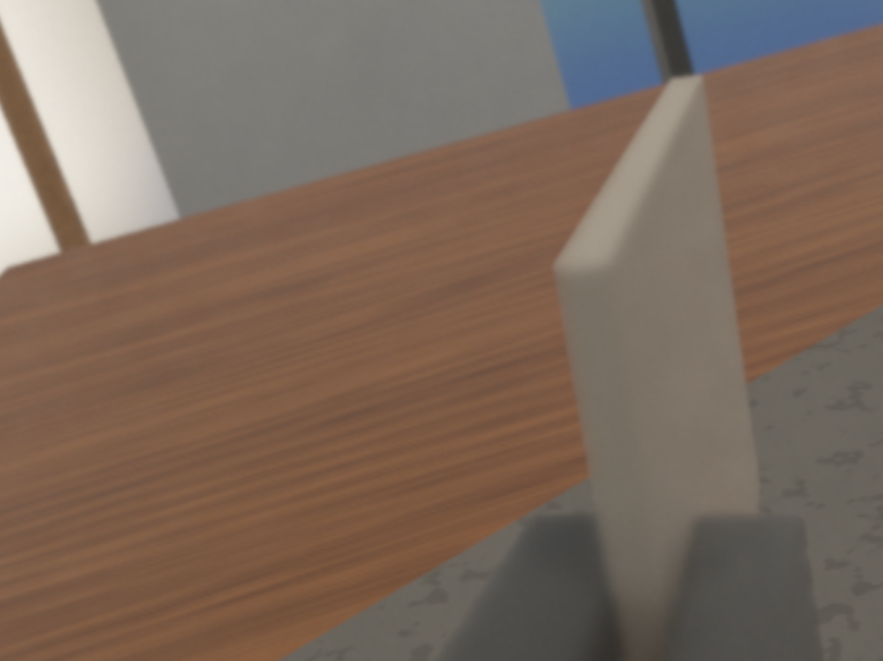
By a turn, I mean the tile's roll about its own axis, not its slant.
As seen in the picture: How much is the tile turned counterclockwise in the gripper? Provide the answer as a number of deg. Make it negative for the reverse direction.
+7
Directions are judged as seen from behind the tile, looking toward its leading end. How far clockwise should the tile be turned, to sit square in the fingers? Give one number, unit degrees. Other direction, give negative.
+7
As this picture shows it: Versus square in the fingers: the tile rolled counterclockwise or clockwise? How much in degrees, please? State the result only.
counterclockwise, 7°
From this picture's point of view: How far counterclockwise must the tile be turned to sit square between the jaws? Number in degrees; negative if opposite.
-7
